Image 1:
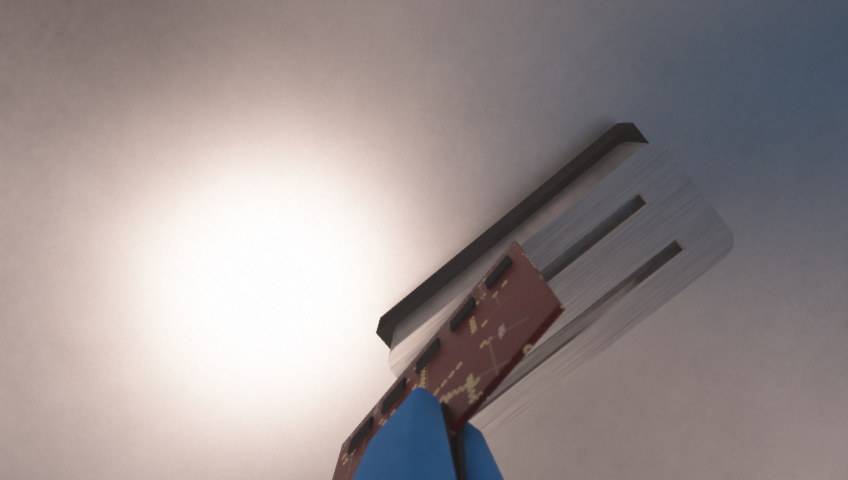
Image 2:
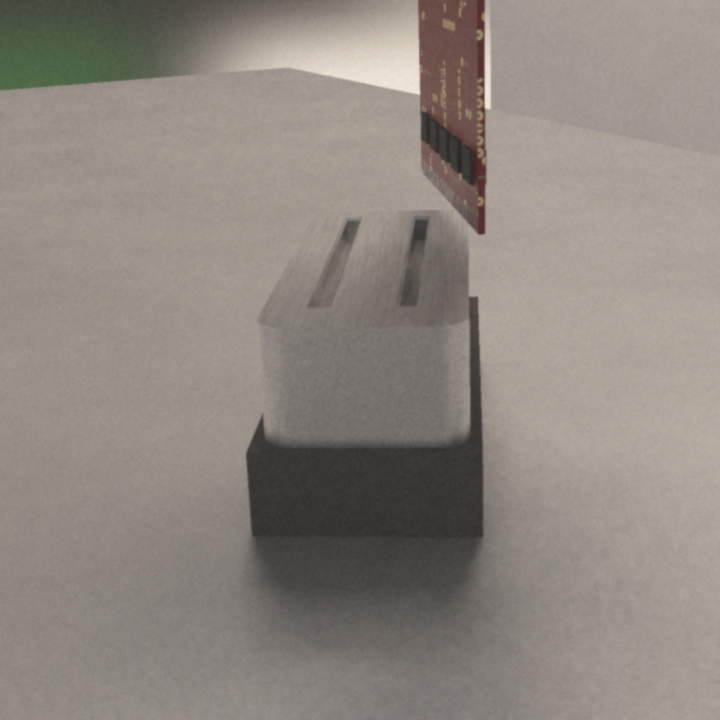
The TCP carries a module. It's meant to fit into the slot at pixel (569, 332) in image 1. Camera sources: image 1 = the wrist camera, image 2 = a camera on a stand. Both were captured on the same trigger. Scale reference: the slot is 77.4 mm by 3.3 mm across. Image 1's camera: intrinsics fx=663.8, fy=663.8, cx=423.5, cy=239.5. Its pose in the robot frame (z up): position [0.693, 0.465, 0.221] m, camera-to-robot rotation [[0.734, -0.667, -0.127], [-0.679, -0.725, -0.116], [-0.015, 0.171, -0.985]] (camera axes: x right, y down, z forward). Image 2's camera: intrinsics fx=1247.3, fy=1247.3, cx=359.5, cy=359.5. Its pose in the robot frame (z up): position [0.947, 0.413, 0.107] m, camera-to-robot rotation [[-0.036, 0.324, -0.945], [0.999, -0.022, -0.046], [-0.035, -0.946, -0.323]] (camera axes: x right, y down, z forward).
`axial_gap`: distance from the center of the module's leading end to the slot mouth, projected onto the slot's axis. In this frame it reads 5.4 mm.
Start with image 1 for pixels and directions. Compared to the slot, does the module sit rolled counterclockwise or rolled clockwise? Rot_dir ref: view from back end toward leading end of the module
counterclockwise
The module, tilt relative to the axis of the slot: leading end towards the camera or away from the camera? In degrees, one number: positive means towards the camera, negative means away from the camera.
0
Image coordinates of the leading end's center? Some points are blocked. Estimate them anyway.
[427, 346]
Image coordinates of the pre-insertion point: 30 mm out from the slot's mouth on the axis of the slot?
[594, 371]
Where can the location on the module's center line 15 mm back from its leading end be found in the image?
[427, 366]
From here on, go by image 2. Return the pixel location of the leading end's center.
[449, 199]
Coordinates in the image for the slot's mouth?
[338, 256]
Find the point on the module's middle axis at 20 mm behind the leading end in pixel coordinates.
[448, 115]
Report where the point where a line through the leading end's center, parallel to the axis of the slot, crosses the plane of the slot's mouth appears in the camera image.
[449, 222]
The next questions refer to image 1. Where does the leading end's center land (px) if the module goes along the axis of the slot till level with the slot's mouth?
[428, 340]
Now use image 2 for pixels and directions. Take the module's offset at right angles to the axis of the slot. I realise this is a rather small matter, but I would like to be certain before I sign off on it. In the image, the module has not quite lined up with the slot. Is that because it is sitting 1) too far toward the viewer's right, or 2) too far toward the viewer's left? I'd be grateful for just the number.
1
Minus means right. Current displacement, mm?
-26 mm
